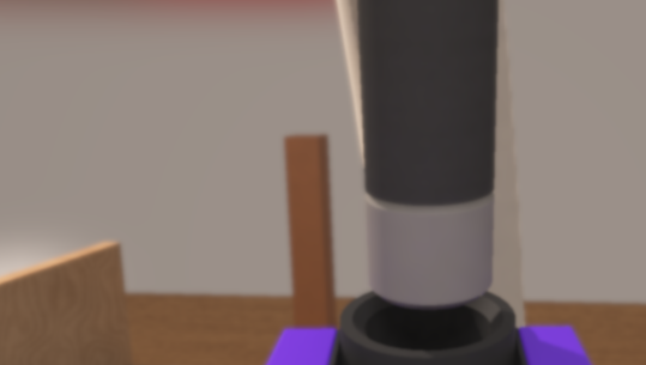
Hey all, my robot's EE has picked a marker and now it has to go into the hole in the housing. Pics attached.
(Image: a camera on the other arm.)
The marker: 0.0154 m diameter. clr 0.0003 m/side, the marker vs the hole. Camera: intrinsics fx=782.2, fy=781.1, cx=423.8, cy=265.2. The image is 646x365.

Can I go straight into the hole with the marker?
Yes. It's lined up and straight, so slide it straight in.
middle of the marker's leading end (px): [430, 286]
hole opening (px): [427, 315]
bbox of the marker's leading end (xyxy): [376, 266, 483, 309]
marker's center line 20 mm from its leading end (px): [429, 127]
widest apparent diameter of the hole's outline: 127 px
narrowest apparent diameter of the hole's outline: 54 px
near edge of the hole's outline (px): [427, 344]
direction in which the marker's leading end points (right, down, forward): [0.01, 0.93, 0.37]
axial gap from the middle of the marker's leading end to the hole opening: 4.0 mm
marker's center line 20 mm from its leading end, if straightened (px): [429, 127]
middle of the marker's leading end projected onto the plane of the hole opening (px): [430, 315]
